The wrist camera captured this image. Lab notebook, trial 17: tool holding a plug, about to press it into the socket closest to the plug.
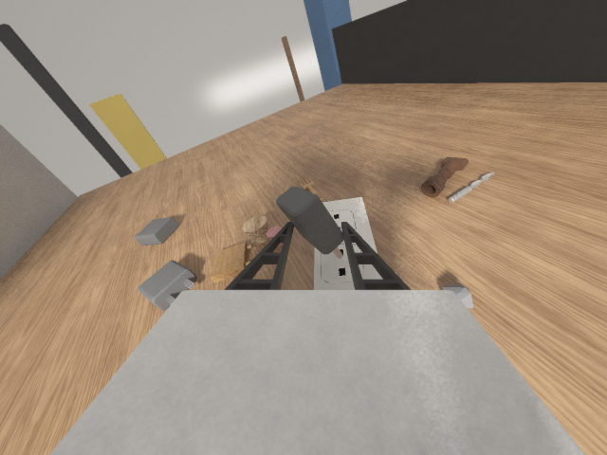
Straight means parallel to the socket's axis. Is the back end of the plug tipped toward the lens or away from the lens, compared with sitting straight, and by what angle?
Away from the lens, 3.5°
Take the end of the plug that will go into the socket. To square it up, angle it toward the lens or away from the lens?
Away from the lens
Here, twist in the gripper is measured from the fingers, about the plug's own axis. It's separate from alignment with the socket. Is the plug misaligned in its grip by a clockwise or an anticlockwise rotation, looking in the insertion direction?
Anticlockwise
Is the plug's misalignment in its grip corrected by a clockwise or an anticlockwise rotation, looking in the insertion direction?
Clockwise
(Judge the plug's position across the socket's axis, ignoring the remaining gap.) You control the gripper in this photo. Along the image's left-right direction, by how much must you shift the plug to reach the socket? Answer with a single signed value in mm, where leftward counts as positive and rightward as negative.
-5.5 mm
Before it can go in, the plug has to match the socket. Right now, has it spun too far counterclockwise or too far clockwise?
counterclockwise
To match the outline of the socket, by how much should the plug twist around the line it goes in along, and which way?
Clockwise, 31.9°.
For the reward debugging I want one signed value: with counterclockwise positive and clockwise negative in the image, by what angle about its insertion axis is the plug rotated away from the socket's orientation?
31.9°
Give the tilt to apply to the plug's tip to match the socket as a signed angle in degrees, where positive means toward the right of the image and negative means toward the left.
-21.2°
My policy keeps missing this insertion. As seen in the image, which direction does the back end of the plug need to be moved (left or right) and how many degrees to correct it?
Right, 21.2 degrees
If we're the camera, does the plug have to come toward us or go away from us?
toward us
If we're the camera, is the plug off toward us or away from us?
away from us
